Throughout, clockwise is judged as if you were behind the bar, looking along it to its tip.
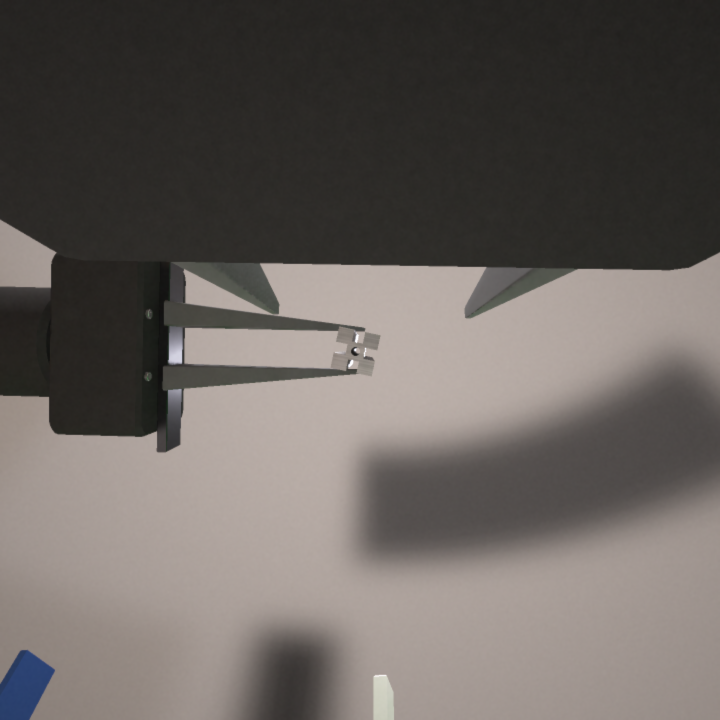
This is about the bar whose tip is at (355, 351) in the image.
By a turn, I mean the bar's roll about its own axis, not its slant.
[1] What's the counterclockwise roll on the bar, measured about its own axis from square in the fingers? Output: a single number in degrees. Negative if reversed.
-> 11
